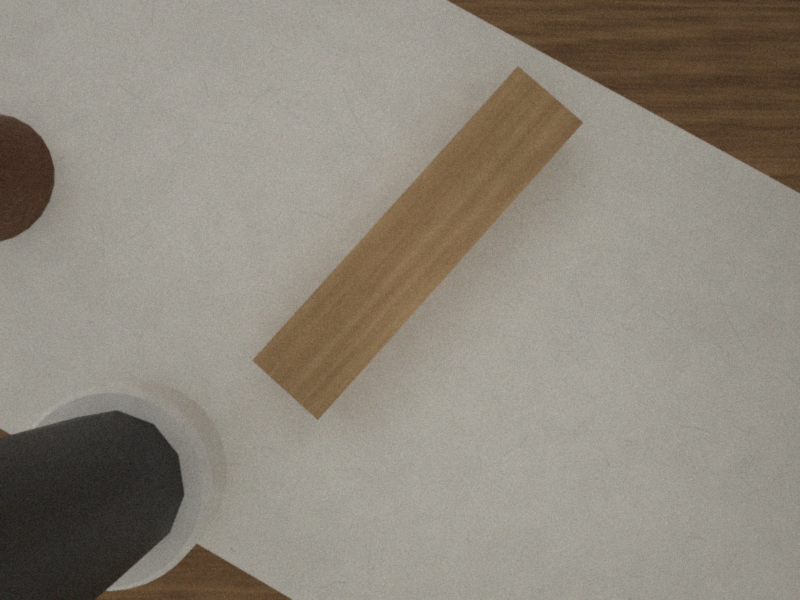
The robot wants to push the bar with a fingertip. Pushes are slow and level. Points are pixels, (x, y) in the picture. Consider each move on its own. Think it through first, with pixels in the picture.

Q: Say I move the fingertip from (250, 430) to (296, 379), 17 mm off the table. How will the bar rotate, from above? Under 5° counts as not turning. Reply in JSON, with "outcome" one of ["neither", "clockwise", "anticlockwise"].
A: Center of mass: (418, 244)
The line of the push goes through the center of mass.
That leaves almost no lever to turn it.
Answer: {"outcome": "neither"}

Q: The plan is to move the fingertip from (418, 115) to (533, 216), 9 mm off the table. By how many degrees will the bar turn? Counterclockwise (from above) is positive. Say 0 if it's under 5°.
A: Center of mass: (418, 244)
Looking along the push, its line passes 47 mm left of the center of mass.
Pushing on the left turns it clockwise.
Answer: -36
